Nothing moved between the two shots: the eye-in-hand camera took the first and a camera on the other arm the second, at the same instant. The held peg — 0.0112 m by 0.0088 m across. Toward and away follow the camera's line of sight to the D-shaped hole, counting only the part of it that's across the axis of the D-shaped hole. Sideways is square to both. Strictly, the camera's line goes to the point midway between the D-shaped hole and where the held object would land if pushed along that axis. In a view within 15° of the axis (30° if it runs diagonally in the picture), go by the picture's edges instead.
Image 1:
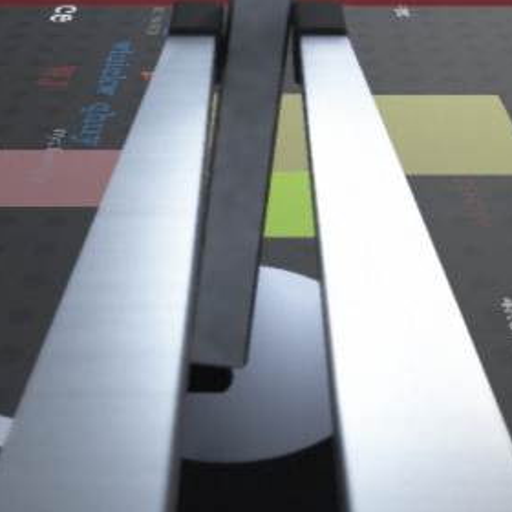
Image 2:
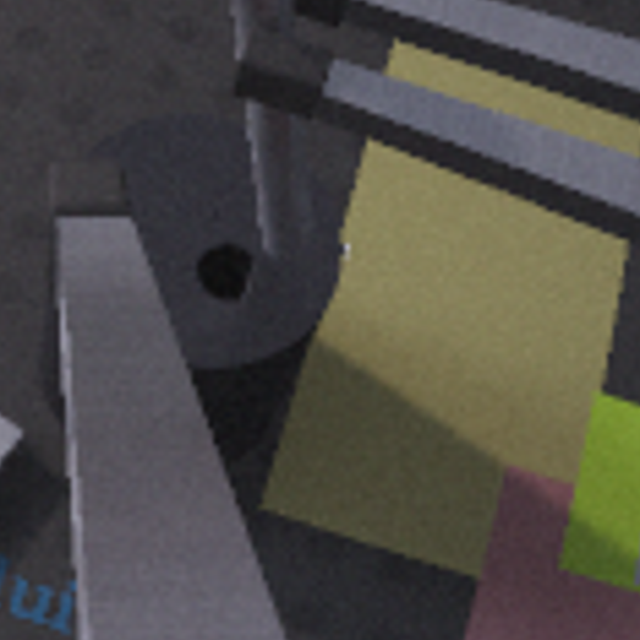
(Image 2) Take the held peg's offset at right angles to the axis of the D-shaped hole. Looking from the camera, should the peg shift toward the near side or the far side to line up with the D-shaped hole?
Near side

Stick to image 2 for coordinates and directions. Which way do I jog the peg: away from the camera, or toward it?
toward

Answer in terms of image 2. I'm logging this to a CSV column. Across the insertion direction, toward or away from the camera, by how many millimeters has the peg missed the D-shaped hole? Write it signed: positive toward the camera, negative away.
-4.5

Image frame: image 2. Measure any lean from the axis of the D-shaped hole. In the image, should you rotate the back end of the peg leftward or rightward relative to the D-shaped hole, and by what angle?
Rightward, 17°

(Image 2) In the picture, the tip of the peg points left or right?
right

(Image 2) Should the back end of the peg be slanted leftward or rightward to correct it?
It should be slanted rightward.

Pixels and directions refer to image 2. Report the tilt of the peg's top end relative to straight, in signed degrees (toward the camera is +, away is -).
-7°

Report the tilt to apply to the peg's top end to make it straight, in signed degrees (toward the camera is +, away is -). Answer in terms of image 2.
+7°

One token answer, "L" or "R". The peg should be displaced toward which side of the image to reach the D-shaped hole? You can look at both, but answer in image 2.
L

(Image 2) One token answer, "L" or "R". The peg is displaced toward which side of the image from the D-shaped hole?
R
